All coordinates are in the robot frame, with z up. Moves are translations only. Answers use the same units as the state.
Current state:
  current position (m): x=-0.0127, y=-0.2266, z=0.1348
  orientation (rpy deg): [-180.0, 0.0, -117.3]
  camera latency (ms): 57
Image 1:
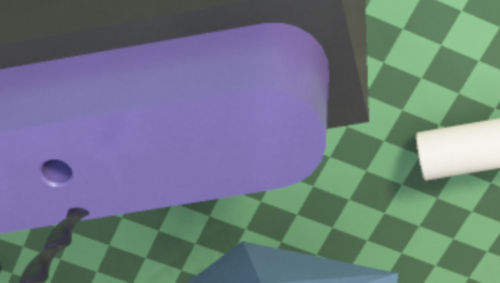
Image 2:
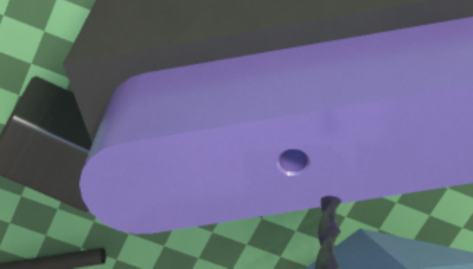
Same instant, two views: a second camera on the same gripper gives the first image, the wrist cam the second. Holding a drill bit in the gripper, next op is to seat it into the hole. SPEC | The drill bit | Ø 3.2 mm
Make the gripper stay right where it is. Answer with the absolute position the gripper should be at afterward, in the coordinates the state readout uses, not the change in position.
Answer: x=-0.0127, y=-0.2266, z=0.1348
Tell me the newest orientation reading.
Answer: [-180.0, 0.0, -117.3]
